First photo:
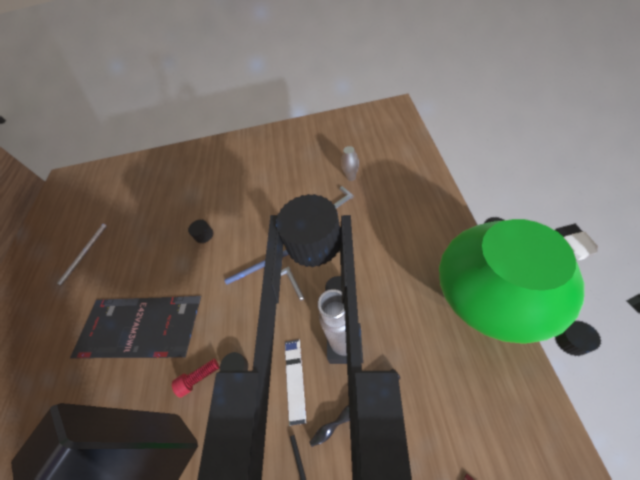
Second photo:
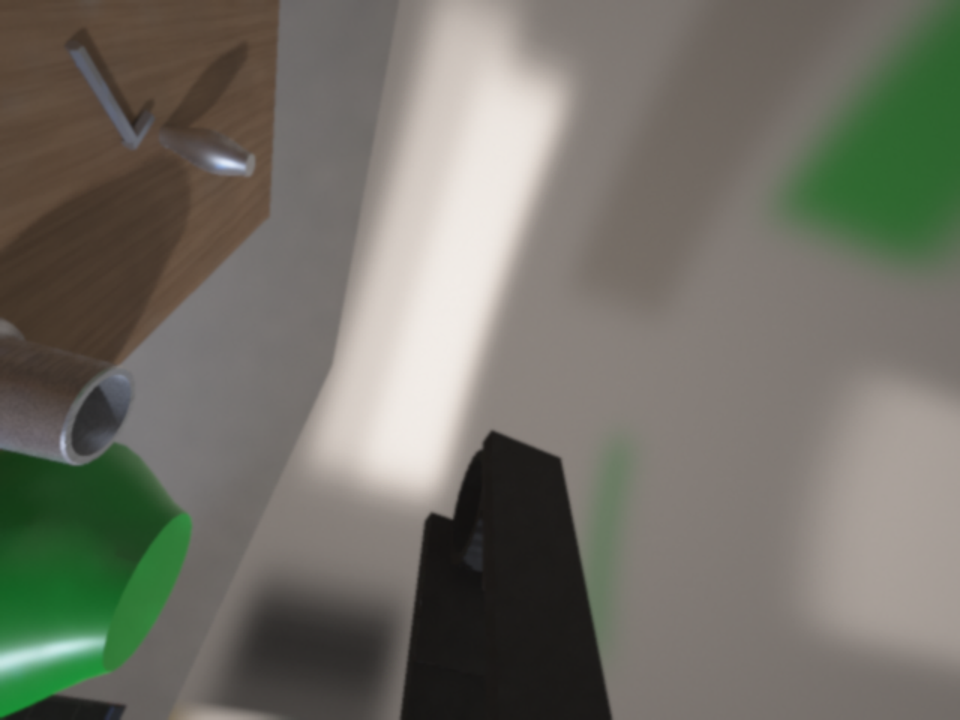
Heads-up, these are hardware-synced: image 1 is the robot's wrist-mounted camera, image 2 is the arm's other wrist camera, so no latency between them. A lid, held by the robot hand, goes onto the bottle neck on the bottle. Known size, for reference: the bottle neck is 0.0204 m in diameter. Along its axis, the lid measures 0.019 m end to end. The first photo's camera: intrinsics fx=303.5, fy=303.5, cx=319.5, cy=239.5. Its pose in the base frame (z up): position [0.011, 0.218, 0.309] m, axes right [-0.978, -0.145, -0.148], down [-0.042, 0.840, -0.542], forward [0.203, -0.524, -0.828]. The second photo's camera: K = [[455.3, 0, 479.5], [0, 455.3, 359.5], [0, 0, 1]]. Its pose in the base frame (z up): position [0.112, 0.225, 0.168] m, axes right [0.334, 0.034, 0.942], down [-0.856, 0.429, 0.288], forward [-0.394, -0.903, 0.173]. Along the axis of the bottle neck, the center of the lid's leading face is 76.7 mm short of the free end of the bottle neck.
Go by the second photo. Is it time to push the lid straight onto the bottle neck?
Yes. It's lined up and straight, so slide it straight on.
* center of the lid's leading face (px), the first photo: (314,242)
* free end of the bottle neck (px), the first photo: (332,303)
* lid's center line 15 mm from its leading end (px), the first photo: (308,223)
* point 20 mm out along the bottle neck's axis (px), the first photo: (328,291)
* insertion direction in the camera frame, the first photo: [0.15, 0.54, 0.83]
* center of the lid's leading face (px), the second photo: (467,504)
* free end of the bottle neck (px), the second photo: (103,414)
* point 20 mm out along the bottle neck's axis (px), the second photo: (208,440)
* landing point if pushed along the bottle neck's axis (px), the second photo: (103,415)
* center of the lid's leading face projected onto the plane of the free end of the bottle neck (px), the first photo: (332,303)
